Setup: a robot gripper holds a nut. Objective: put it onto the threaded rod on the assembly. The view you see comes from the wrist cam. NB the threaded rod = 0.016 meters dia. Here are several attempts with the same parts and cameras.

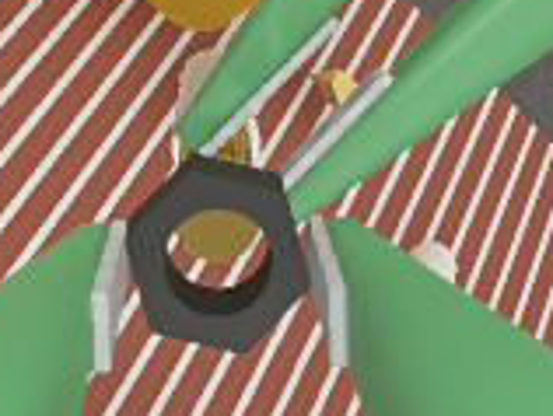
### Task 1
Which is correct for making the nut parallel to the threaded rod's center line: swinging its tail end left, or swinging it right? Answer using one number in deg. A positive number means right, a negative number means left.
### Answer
0.0
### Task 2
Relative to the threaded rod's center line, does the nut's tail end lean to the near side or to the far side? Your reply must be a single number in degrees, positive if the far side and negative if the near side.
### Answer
0.0
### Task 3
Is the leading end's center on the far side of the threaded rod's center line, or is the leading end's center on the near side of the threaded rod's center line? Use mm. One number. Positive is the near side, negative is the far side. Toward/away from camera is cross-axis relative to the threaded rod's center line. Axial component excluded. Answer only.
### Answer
0.0

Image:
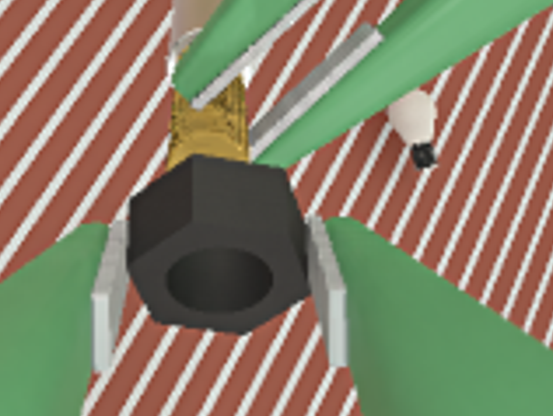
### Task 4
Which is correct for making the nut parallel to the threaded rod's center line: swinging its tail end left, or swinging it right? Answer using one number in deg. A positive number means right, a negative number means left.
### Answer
-0.5
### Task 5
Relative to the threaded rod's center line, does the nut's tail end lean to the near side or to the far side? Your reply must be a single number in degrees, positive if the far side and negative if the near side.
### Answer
25.2
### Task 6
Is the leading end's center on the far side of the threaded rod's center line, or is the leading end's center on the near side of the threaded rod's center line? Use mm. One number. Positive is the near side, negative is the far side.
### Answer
4.6

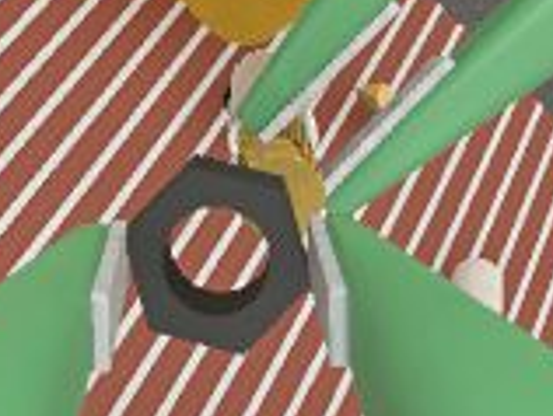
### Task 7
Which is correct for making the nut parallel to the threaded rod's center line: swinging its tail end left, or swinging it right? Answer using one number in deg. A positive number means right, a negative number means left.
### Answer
1.9
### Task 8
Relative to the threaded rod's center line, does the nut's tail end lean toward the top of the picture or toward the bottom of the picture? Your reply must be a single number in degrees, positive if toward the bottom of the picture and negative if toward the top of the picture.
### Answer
-1.8
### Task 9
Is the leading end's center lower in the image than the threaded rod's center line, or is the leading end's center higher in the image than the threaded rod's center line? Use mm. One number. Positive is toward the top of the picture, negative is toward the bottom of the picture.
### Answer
-4.3

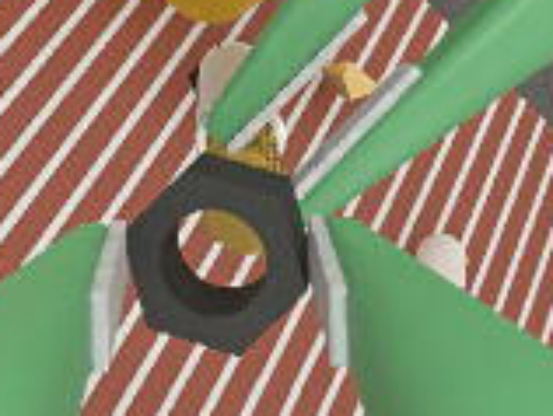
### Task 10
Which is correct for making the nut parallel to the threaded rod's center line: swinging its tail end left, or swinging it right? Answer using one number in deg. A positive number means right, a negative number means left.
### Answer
10.5
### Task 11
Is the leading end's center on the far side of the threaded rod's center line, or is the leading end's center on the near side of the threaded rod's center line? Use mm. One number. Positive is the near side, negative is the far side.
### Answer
-0.6

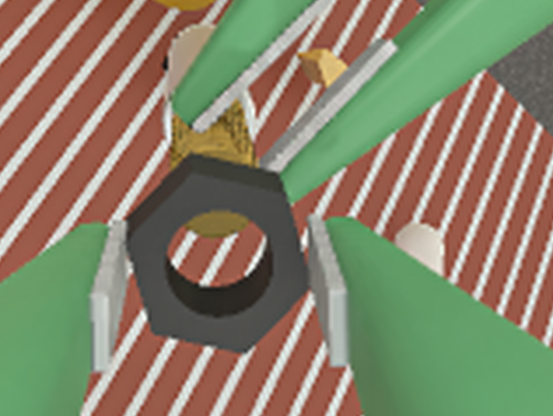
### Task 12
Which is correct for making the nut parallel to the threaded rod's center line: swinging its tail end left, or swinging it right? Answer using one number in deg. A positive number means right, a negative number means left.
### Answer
-1.4
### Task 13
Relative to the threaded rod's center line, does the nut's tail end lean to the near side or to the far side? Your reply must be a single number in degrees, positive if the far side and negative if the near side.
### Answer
1.0
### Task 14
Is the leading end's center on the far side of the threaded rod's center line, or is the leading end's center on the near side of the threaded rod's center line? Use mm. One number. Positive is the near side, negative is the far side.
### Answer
-6.7

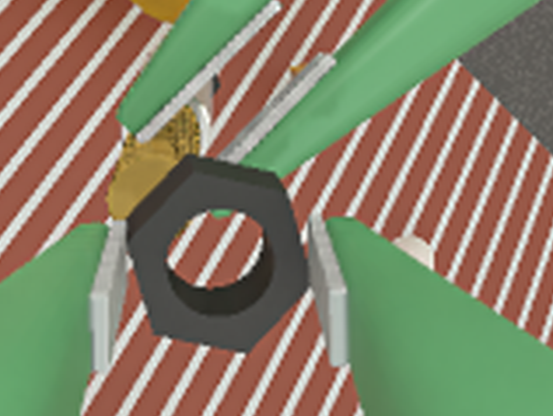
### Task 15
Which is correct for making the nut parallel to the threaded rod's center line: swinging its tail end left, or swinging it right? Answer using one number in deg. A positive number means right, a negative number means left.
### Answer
-5.4
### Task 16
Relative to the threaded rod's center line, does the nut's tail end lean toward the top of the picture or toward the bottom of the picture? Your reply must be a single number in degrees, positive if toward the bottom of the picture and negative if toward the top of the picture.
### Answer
0.4
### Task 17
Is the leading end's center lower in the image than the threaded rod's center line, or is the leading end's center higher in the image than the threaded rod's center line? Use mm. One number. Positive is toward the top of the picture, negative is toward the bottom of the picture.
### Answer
-3.5

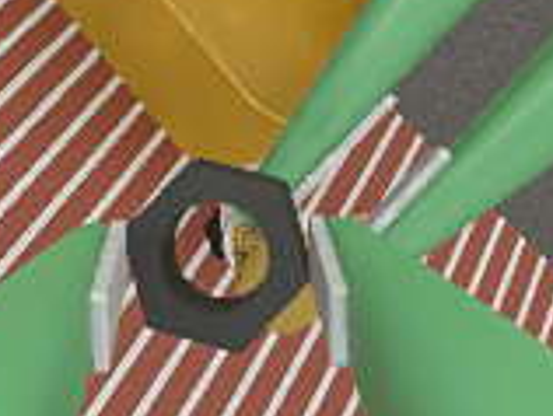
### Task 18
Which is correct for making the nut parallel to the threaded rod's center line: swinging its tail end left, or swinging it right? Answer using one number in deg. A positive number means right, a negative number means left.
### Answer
7.6
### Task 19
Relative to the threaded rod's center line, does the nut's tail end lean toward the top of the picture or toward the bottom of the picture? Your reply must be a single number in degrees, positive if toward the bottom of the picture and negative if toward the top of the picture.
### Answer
-0.2
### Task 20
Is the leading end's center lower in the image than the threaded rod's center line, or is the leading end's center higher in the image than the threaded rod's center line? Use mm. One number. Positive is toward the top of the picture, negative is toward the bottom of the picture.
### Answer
8.7

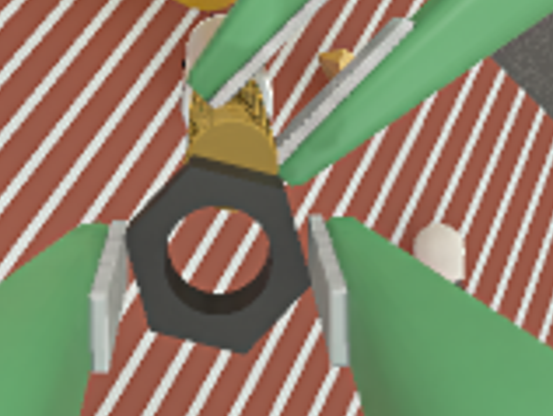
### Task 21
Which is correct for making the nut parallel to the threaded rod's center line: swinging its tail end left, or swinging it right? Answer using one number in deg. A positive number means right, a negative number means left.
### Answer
0.6
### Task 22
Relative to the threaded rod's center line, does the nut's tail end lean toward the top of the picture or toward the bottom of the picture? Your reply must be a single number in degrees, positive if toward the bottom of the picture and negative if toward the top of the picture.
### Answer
-4.6
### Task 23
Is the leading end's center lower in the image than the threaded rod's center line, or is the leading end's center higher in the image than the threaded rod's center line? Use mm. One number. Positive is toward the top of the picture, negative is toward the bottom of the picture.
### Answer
-11.7
